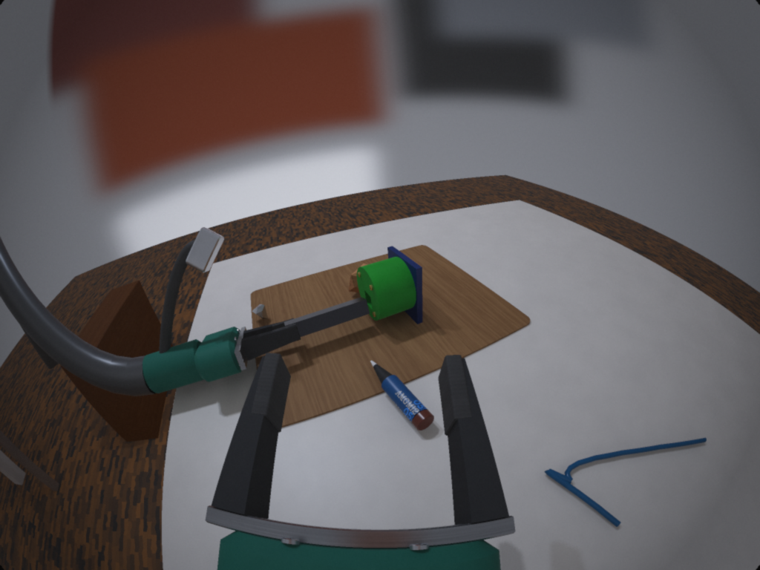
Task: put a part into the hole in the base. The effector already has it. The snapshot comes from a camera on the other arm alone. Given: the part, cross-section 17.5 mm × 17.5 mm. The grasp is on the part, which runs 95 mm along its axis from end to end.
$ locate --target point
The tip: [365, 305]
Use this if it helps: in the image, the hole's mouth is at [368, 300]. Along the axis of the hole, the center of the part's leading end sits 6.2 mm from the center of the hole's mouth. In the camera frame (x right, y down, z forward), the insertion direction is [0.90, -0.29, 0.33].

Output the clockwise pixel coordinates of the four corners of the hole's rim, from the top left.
[364, 290], [370, 297], [372, 309], [366, 302]
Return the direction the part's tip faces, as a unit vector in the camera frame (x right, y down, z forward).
[0.90, -0.29, 0.33]
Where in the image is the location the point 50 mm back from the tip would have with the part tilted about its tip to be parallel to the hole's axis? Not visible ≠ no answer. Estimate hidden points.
[325, 318]
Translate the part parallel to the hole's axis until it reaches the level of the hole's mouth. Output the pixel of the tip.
[370, 303]
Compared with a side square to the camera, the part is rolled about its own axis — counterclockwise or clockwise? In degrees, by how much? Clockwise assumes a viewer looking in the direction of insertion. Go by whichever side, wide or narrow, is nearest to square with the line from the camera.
Hard to tell from this view: probably between 25° clockwise and 6° counterclockwise. A closer look or another angle would help.
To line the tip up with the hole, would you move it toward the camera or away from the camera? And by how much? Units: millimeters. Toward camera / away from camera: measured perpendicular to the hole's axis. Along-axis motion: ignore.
Hard to tell from this view: probably between 9 mm toward and 9 mm away. A closer look or another angle would help.
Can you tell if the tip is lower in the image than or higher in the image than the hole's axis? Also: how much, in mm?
lower, 5 mm
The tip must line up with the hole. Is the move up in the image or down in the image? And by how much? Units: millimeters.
up, 5 mm
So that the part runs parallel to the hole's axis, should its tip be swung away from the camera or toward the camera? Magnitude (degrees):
0°
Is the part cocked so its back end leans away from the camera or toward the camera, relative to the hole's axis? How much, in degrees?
0°
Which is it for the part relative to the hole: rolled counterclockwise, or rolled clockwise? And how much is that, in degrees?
Can't tell exactly from this view: probably between 2° clockwise and 30° counterclockwise. I'd look again from closer, or from another side.
